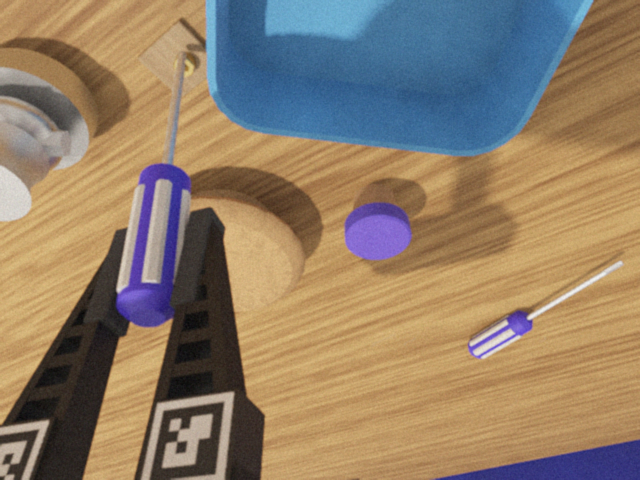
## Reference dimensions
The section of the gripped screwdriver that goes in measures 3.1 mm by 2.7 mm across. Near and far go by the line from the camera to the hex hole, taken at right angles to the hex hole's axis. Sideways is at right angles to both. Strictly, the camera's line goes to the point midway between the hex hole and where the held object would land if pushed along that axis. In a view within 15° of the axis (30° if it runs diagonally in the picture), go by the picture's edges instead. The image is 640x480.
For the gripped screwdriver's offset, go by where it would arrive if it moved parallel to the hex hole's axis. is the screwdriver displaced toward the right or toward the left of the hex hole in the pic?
toward the left

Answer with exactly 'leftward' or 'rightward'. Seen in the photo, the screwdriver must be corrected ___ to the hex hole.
rightward

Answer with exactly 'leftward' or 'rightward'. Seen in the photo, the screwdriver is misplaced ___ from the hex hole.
leftward

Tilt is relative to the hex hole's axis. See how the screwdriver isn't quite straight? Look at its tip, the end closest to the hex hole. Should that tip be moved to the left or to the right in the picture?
Right

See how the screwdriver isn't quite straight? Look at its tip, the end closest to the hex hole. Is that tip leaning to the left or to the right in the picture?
Left

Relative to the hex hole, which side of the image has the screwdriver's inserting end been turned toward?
Left

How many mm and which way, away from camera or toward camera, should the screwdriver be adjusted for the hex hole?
5.2 mm away from the camera.
